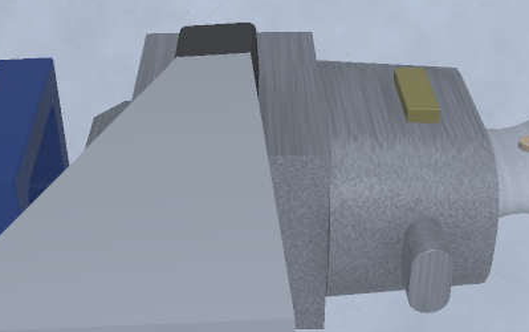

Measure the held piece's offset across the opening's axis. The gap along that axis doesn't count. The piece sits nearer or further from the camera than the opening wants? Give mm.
Further, 3.6 mm.
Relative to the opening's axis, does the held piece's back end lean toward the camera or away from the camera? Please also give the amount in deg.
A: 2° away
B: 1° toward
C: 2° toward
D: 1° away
C
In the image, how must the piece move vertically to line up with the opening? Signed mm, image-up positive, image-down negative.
-2.4 mm
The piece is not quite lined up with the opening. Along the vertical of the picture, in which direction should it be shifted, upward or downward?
Downward
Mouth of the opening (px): [49, 188]
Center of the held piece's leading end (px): [89, 173]
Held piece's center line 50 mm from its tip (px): [351, 170]
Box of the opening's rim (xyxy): [28, 103, 66, 282]
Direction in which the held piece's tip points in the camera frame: [-1.00, 0.01, 0.01]
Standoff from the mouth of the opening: 7.1 mm
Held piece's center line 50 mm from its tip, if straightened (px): [350, 160]
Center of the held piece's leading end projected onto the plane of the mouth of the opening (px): [52, 175]
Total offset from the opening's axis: 4.3 mm
